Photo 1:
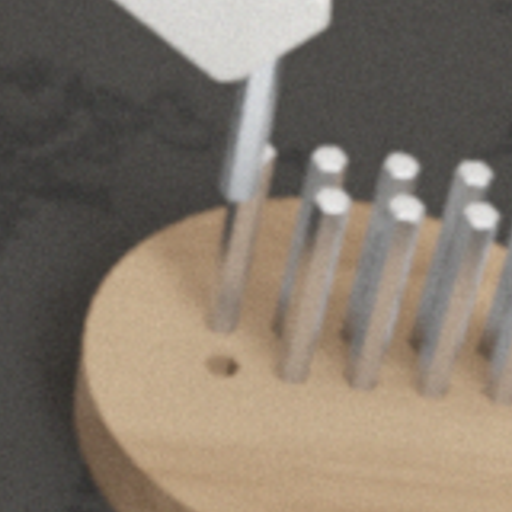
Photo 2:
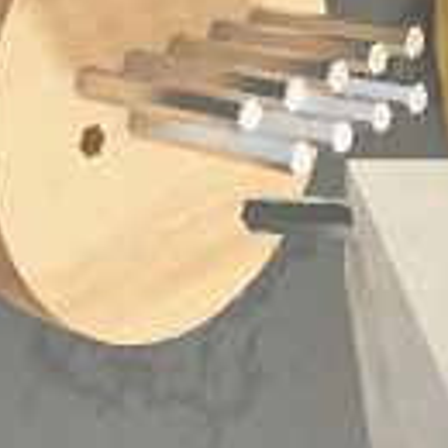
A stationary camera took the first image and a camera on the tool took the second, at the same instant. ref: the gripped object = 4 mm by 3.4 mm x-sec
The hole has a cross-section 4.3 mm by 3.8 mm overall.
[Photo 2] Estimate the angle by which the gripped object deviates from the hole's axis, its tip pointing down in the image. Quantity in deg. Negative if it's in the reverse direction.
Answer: 9
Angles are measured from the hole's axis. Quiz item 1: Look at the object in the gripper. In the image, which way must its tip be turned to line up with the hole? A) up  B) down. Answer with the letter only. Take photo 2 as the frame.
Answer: A
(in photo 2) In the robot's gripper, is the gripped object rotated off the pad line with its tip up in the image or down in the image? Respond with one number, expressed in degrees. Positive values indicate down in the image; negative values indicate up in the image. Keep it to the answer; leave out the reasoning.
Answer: 12
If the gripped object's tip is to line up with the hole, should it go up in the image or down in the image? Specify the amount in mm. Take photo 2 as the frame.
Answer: 3 mm up
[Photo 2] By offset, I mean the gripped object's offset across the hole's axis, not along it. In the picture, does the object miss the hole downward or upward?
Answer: It misses downward in the picture.
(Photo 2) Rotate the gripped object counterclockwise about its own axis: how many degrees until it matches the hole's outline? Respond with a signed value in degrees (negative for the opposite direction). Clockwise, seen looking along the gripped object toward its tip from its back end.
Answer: 4
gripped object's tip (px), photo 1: (237, 194)
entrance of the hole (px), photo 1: (221, 365)
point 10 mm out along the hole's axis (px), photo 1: (235, 299)
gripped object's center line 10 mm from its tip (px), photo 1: (253, 110)
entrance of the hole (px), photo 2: (92, 141)
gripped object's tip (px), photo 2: (251, 213)
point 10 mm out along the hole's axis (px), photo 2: (152, 156)
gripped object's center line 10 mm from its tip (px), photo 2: (326, 217)
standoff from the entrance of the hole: 27 mm
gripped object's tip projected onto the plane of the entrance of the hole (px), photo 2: (78, 167)
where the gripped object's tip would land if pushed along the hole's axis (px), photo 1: (199, 376)
